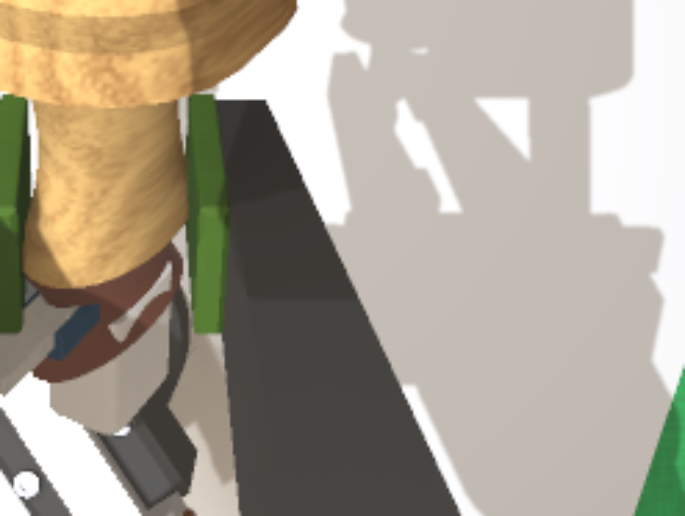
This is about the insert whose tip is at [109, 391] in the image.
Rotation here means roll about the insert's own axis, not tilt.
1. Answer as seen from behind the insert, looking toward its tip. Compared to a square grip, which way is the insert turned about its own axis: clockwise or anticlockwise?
clockwise
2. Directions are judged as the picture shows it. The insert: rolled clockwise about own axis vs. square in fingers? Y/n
yes
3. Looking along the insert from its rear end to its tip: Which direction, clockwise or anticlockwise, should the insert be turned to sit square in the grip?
anticlockwise
